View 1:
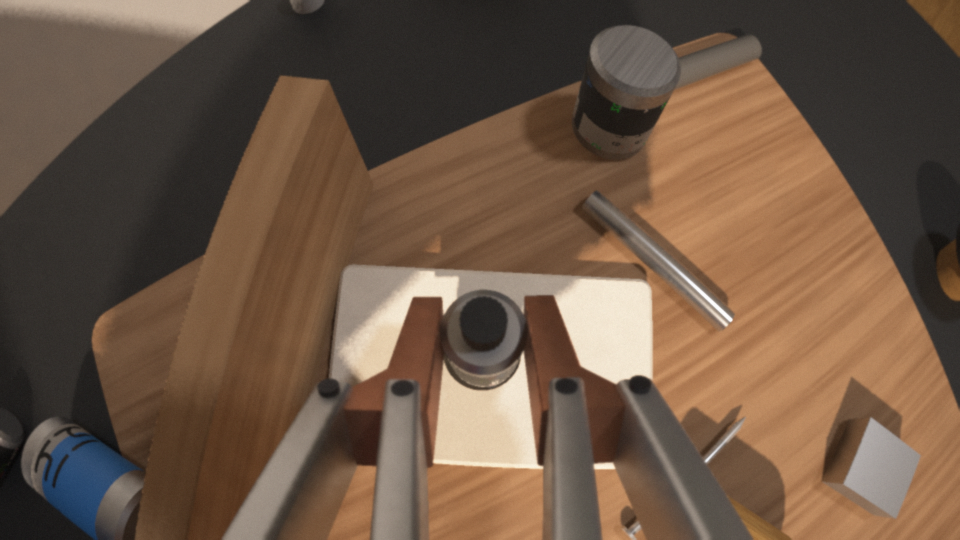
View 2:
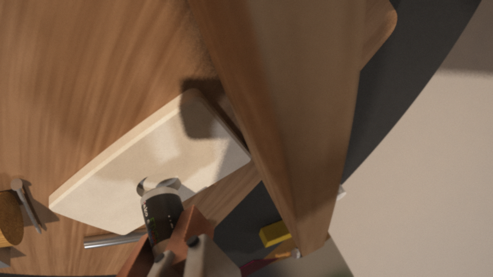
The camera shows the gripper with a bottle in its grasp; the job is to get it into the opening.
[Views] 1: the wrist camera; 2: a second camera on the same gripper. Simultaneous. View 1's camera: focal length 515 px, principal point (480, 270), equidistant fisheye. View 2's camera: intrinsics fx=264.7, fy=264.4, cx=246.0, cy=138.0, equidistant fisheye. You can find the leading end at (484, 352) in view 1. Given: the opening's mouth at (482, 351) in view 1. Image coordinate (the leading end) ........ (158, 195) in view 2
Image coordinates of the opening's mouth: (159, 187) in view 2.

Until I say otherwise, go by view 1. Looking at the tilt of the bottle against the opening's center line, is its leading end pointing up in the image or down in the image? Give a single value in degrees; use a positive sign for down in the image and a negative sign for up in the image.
1
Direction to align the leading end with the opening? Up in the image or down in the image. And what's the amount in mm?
up, 1 mm
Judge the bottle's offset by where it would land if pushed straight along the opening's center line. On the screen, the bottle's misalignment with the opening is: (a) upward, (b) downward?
(b) downward
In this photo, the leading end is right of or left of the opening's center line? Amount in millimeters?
right, 1 mm
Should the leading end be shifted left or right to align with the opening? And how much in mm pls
left, 1 mm
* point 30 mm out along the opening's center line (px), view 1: (481, 336)
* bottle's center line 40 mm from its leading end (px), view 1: (483, 327)
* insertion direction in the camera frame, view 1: [0.01, 0.28, 0.96]
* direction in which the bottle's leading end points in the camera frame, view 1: [0.01, 0.31, 0.95]
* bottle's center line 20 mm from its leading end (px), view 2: (168, 228)
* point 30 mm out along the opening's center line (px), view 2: (172, 236)
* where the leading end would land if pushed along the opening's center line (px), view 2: (156, 186)
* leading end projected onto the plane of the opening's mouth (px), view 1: (484, 355)
